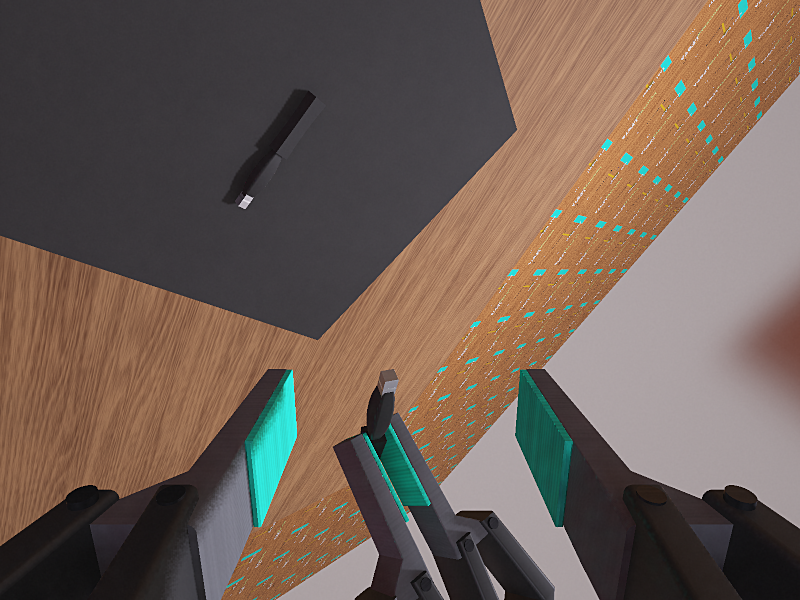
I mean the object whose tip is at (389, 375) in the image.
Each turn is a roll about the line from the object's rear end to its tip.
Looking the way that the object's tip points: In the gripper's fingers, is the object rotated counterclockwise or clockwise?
Counterclockwise
